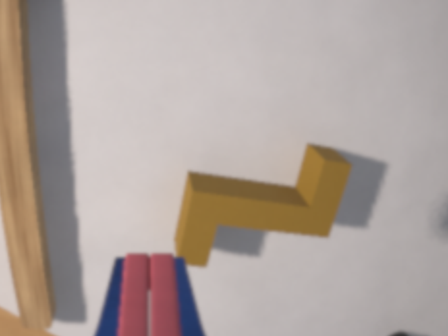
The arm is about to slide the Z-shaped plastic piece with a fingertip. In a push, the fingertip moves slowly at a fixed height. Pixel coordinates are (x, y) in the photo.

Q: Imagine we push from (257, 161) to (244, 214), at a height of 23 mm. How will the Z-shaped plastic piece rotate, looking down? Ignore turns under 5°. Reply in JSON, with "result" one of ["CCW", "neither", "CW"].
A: {"result": "CCW"}
